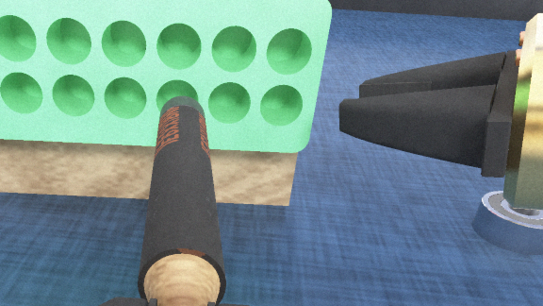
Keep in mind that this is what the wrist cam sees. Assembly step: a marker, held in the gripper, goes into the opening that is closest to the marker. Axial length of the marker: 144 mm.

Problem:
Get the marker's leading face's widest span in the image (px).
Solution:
40 px

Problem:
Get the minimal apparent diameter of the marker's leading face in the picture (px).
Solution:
39 px

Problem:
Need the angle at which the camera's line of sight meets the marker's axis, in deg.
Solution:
17°

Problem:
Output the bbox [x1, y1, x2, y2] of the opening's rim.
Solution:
[156, 79, 198, 121]

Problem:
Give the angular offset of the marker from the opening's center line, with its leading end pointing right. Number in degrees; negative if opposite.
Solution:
-2

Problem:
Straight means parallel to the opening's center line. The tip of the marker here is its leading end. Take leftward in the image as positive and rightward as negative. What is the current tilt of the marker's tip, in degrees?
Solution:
2°

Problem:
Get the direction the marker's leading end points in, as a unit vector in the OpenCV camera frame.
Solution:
[-0.01, -0.49, 0.87]

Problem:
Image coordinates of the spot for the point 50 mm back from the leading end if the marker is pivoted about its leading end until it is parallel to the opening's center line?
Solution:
(177, 170)

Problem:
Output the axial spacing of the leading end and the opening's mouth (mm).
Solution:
28 mm

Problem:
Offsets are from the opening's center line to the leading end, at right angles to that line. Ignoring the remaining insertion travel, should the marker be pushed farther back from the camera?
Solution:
Yes.

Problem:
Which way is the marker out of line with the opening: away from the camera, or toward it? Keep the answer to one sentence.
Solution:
It is out of line toward the camera.

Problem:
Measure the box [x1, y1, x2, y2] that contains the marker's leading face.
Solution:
[162, 97, 202, 136]

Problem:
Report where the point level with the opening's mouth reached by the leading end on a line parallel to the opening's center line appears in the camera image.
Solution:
(184, 96)

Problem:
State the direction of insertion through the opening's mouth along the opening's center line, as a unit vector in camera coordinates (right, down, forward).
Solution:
[0.03, -0.53, 0.85]

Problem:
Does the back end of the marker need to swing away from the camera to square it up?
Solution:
Yes

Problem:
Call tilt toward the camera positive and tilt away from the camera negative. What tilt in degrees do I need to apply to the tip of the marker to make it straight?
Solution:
+3°

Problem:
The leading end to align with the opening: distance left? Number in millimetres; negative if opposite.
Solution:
3

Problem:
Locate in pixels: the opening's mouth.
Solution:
(177, 100)
